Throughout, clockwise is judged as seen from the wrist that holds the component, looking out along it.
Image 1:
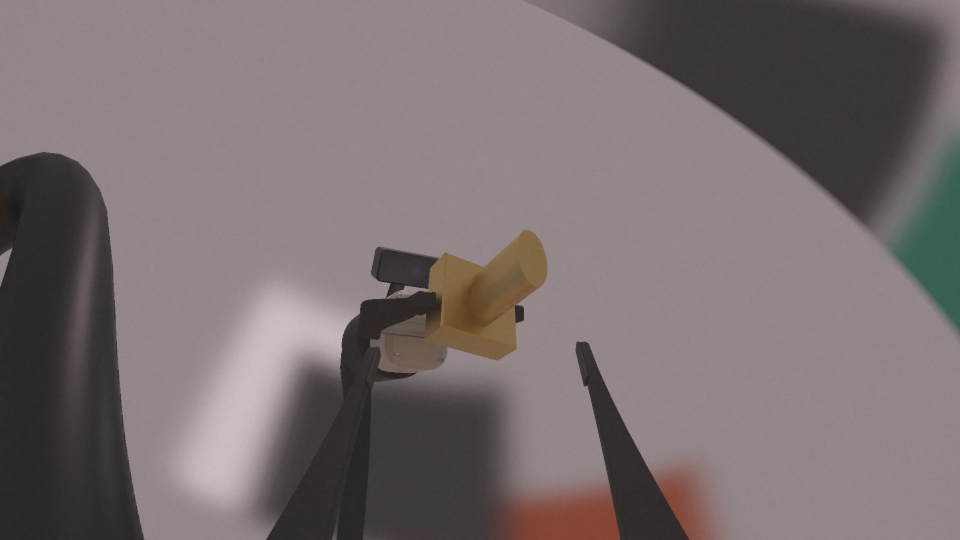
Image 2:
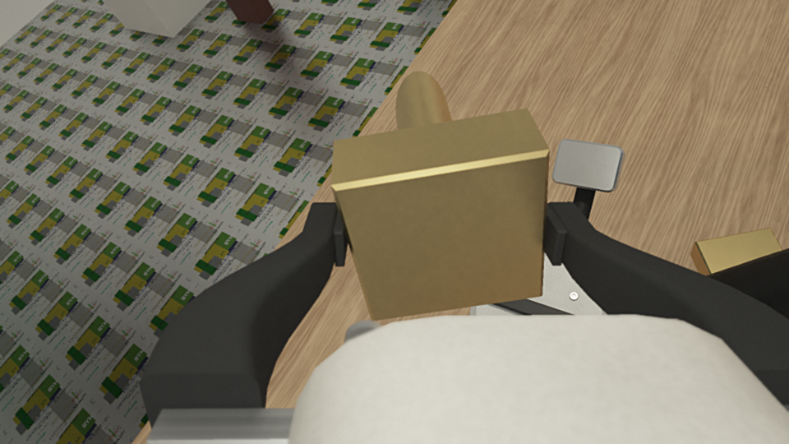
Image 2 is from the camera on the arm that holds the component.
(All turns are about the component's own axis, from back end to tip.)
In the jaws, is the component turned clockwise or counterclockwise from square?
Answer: Counterclockwise
